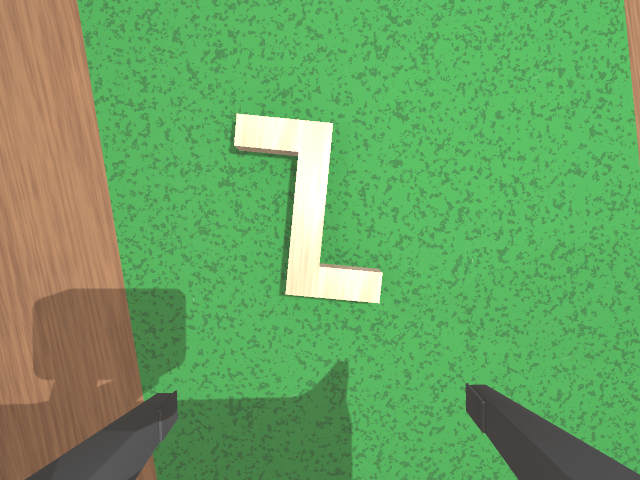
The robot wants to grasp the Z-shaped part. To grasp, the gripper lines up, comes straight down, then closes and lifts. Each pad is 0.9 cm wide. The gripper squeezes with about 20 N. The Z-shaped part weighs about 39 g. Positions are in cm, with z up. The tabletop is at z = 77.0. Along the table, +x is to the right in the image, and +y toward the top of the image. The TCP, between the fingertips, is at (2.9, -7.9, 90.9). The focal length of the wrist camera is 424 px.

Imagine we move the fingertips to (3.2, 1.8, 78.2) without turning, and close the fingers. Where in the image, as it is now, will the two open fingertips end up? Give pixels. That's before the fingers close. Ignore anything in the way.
(248, 156) and (401, 152)

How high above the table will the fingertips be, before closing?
1.2 cm

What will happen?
It's held firmly, and lifts cleanly.

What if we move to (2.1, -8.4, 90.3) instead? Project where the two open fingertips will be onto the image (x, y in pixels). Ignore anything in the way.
(160, 411) and (435, 404)

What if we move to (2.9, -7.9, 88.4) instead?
(199, 375) and (442, 368)

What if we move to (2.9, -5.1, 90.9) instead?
(175, 320) and (467, 312)
